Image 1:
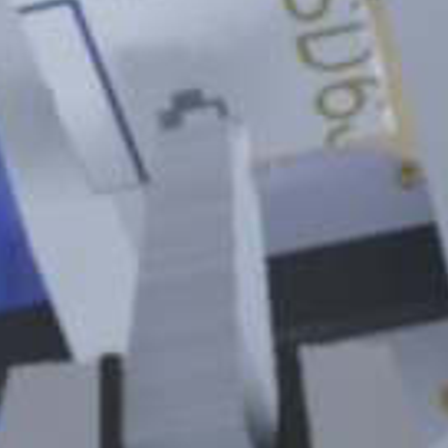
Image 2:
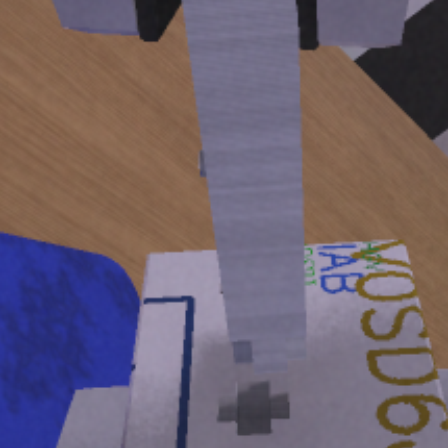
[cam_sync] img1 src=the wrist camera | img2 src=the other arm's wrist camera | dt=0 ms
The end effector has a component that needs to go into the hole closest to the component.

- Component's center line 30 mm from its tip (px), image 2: (250, 109)
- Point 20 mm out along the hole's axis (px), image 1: (197, 245)
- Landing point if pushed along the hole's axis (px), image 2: (272, 392)
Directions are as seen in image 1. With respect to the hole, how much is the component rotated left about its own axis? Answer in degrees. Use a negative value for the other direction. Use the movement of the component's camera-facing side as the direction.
0.6
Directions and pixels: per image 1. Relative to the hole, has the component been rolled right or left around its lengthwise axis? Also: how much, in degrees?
Left, 0.6°
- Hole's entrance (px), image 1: (192, 117)
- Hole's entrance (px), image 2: (253, 407)
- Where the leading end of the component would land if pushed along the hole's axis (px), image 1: (206, 98)
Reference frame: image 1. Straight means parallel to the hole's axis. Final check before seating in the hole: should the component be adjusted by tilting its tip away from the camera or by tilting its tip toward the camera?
It should be adjusted by tilting its tip 6.3° toward the camera.
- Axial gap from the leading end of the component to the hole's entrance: 6 mm
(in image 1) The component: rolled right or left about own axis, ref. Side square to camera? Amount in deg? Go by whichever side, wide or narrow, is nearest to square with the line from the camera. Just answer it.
Left, 15.8°
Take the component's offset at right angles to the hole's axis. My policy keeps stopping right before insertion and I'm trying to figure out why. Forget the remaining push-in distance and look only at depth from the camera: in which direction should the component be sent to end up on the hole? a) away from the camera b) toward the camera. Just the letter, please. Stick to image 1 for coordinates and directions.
a
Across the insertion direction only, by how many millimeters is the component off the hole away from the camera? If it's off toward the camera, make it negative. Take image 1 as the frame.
-3 mm
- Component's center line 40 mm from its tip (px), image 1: (205, 407)
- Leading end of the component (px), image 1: (208, 136)
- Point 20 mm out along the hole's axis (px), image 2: (242, 269)
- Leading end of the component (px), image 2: (270, 352)
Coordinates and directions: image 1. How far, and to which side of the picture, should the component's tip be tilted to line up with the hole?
2.4° to the left
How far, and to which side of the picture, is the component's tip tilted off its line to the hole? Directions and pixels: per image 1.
2.4° to the right
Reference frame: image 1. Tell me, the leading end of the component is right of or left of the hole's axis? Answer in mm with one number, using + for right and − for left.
2
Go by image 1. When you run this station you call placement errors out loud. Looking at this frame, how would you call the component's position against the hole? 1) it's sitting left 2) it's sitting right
2
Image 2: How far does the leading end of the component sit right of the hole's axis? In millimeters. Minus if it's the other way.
2
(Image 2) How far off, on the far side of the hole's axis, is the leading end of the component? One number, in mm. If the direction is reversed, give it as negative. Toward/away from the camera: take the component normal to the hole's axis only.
2
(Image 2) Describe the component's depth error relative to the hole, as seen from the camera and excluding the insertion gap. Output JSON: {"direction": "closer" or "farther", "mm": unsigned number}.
{"direction": "farther", "mm": 2}
